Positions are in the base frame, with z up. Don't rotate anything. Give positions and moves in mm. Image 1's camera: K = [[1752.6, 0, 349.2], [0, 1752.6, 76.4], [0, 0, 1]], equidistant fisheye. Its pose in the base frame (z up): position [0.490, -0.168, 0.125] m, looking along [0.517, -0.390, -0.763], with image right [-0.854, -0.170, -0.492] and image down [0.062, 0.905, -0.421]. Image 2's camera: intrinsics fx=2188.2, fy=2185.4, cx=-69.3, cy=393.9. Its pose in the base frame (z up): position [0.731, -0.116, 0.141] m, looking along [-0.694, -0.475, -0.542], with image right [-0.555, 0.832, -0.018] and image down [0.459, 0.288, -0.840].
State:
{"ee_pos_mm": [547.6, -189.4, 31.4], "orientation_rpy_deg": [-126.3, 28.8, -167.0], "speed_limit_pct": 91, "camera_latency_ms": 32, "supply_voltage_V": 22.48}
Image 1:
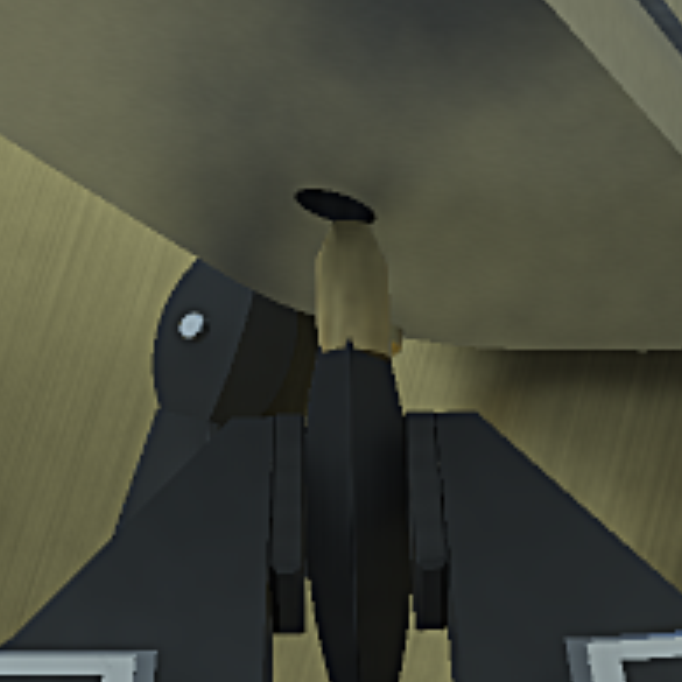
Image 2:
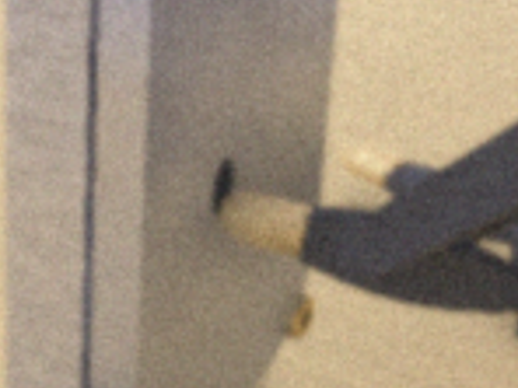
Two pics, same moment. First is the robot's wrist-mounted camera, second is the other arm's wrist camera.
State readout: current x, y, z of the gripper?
[547.6, -189.4, 31.4]

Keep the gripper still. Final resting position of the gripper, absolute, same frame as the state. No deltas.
[547.6, -189.4, 31.4]

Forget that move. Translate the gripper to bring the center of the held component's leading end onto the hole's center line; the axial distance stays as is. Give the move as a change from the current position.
[-0.3, 0.0, 2.6]
